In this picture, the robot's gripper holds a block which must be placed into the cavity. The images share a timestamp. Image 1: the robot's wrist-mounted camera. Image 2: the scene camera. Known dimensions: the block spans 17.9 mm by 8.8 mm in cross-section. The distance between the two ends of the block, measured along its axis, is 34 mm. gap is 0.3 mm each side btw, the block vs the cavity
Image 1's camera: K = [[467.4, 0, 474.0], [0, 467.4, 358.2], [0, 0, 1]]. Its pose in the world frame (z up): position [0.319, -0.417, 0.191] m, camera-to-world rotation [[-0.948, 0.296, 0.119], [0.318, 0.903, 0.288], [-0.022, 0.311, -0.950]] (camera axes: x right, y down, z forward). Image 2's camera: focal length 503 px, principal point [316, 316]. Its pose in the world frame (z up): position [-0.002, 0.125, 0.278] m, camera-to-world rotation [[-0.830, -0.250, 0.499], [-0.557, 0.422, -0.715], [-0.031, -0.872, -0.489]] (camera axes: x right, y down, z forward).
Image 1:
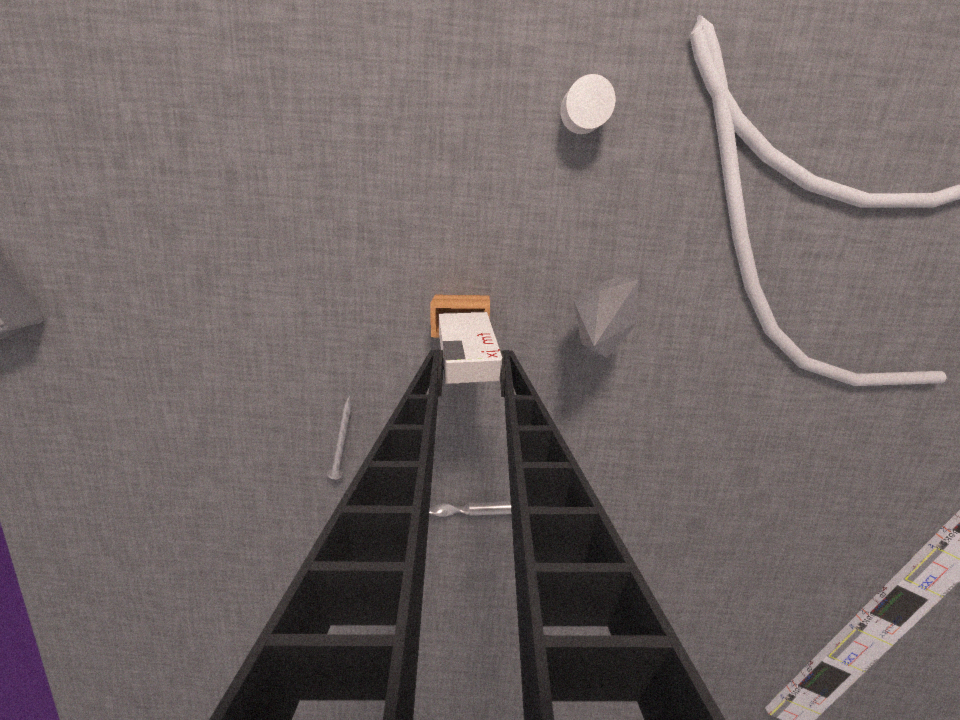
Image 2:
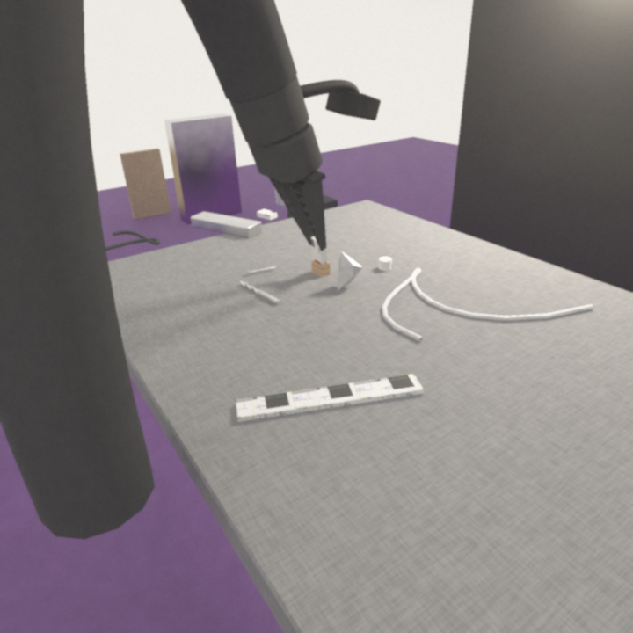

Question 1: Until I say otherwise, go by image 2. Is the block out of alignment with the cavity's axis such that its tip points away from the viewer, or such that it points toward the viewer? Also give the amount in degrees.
15 degrees away

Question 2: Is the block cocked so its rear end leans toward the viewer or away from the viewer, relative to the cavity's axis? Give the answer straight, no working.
toward

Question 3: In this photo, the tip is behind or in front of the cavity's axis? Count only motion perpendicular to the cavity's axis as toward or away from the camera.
in front

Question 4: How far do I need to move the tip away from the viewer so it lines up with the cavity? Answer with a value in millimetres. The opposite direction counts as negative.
1.1

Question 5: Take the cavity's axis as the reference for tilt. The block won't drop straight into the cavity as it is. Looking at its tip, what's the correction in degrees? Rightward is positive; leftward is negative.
-6°

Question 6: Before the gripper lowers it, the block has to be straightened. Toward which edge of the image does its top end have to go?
Right
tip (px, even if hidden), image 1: [462, 322]
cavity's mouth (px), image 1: [460, 320]
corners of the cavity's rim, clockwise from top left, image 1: [435, 308], [484, 308], [484, 333], [435, 332]
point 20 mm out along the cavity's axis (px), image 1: [457, 334]
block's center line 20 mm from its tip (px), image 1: [468, 350]
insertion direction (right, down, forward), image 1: [0.02, -0.31, 0.95]
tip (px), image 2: [320, 260]
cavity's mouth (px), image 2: [320, 261]
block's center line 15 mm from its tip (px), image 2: [319, 250]
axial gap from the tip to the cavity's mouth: 2.3 mm
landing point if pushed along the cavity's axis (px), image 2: [320, 261]
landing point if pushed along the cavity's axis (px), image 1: [463, 321]

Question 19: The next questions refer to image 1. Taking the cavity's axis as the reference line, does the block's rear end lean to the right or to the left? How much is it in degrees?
8 degrees right

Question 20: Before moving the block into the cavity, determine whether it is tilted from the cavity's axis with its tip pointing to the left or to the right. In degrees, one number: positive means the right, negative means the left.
-8
